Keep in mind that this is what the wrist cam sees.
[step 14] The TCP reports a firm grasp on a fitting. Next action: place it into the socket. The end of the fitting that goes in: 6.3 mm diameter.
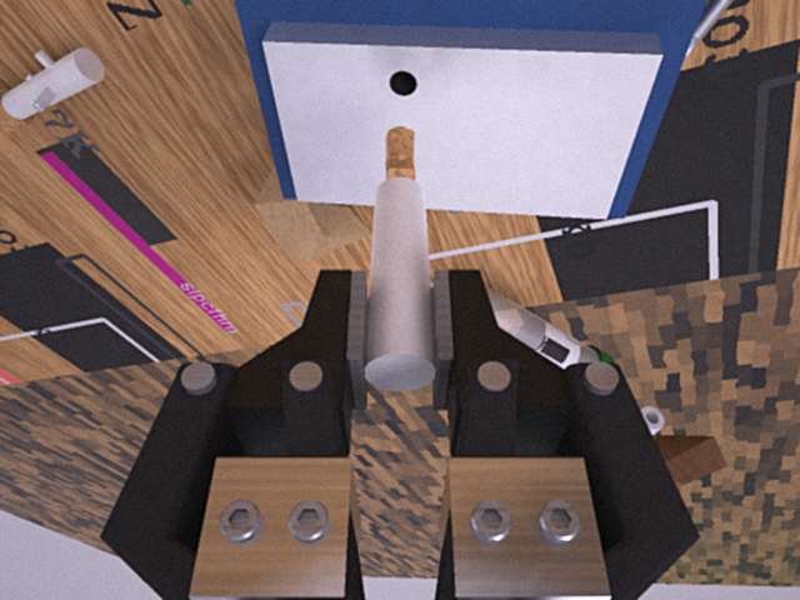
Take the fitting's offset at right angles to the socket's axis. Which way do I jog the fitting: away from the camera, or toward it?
toward
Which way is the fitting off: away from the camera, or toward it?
away
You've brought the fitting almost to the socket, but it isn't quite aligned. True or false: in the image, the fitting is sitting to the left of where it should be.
False
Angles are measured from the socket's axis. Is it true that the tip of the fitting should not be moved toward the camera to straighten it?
No
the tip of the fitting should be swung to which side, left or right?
right
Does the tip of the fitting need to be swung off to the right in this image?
Yes.
